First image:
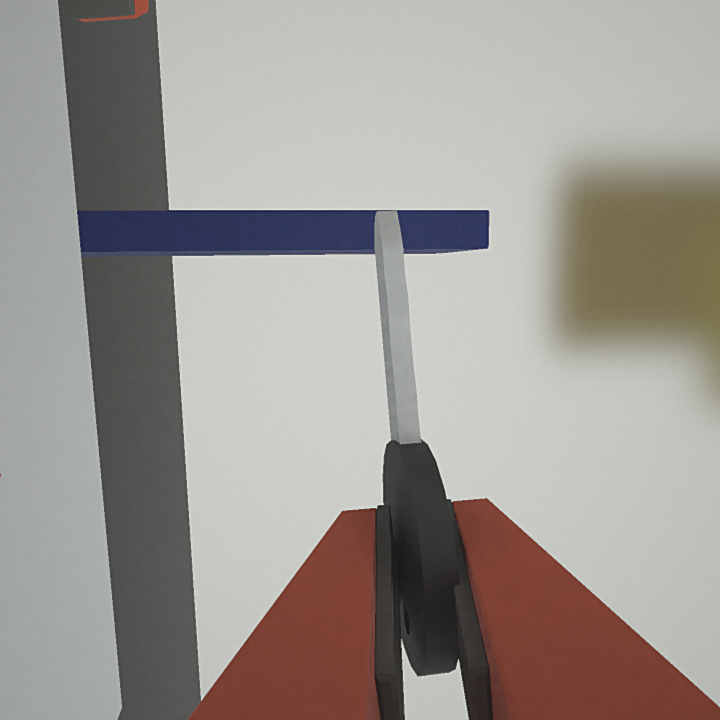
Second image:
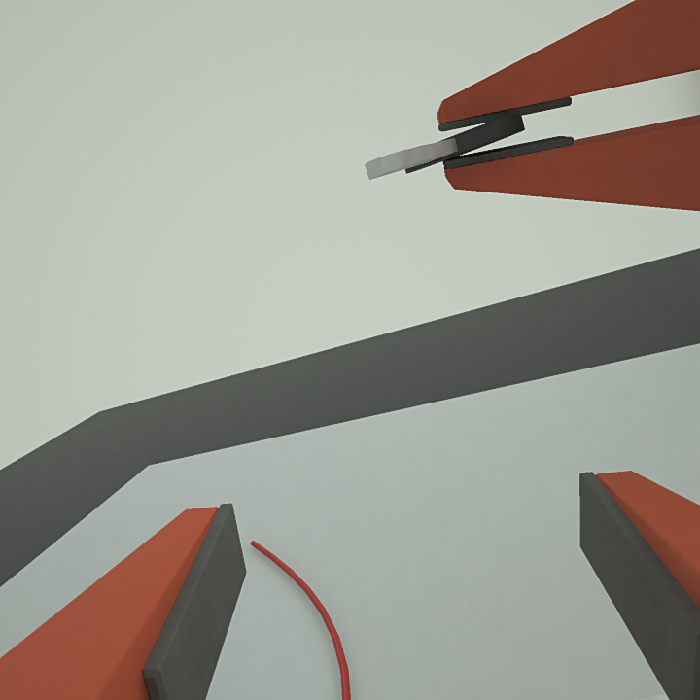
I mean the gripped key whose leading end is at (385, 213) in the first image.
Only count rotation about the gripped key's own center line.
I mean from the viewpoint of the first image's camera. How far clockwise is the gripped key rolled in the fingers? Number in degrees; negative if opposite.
10.2

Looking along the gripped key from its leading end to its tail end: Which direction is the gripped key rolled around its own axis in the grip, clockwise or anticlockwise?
anticlockwise

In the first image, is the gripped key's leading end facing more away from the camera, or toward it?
away

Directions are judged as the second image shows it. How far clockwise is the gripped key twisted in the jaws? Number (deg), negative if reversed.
-10.2
